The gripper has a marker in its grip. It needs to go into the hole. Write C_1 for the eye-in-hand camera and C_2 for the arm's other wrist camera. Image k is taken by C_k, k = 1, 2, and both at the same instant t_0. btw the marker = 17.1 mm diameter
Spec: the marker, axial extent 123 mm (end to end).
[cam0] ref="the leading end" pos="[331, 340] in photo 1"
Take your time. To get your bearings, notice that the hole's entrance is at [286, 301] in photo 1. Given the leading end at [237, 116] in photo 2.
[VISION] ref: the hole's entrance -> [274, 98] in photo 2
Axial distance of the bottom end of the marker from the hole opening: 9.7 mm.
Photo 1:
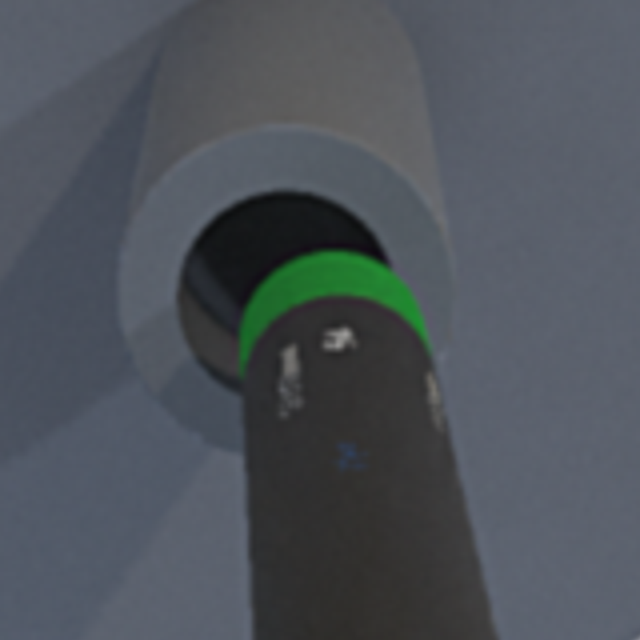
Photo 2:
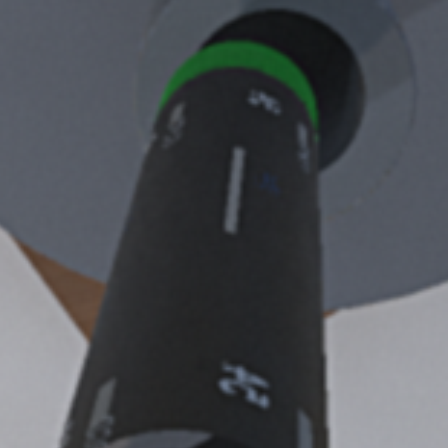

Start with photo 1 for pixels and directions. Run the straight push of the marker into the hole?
No. Swing the marker's back end 2° to the left, pivoting on its leading end. Shift the marker 4.2 mm to the left. Then push it straight in.
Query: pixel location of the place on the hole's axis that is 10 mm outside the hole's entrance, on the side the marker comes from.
[285, 337]
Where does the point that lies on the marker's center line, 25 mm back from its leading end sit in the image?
[346, 446]
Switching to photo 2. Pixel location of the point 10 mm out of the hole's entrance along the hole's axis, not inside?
[276, 123]
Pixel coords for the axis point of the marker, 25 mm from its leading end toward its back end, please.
[229, 185]
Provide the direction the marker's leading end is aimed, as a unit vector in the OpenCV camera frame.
[0.09, -0.37, 0.93]
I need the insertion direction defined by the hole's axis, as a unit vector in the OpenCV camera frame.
[0.06, -0.37, 0.93]
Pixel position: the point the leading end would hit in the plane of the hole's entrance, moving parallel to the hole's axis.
[237, 93]
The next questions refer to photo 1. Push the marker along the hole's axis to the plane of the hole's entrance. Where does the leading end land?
[330, 305]
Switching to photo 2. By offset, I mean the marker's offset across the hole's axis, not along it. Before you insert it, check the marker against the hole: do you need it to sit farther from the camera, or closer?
Farther
